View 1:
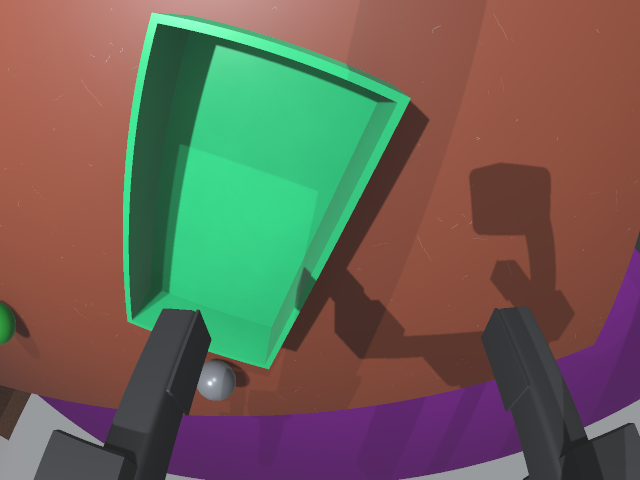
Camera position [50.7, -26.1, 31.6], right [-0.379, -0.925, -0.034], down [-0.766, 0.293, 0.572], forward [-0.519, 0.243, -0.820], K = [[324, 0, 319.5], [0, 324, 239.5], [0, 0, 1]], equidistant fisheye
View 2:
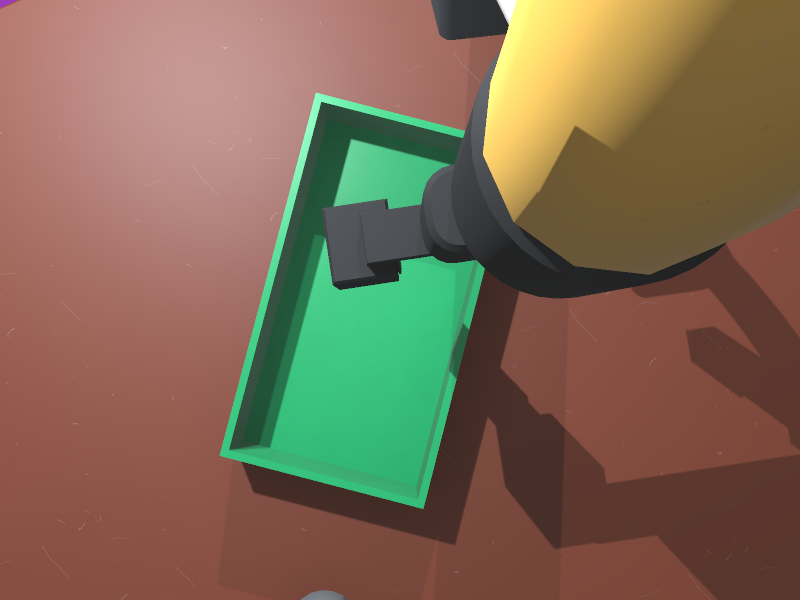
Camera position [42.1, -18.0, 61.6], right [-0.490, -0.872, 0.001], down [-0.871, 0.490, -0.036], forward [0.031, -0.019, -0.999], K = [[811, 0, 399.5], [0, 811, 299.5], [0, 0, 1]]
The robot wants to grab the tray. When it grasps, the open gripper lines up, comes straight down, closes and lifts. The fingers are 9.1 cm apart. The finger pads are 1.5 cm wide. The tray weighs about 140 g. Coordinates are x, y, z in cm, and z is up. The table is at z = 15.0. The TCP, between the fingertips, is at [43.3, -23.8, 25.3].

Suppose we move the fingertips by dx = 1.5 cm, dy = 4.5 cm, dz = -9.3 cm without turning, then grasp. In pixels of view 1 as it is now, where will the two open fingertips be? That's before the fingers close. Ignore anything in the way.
[181, 199] and [338, 195]

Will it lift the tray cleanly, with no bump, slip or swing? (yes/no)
no

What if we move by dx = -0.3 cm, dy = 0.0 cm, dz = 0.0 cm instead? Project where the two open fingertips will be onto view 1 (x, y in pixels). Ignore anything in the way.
[212, 331] and [487, 329]

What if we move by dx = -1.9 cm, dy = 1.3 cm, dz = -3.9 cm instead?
[231, 291] and [432, 291]

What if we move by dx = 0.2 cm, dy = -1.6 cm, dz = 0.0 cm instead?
[244, 312] and [530, 305]
